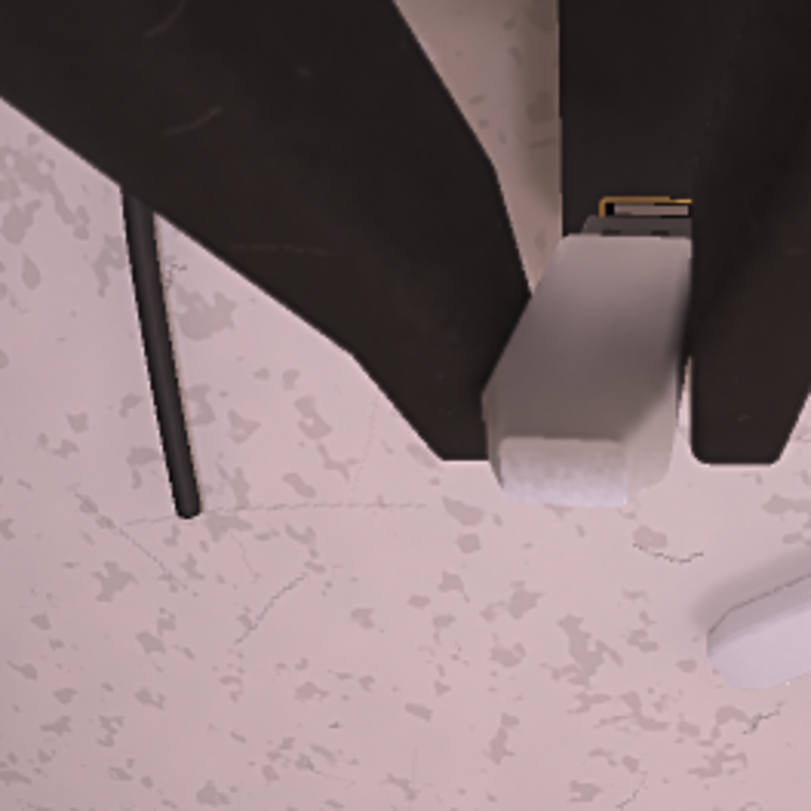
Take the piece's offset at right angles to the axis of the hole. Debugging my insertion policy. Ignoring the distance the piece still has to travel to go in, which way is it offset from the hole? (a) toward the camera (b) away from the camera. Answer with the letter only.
a
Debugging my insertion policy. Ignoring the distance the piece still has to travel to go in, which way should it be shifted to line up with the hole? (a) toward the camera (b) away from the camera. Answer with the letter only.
b
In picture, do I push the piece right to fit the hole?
Yes
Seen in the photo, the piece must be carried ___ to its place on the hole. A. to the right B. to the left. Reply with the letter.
A
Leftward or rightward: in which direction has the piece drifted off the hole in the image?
Leftward
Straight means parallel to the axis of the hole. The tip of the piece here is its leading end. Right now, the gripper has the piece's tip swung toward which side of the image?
Right
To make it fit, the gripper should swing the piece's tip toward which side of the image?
Left
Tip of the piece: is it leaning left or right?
Right.
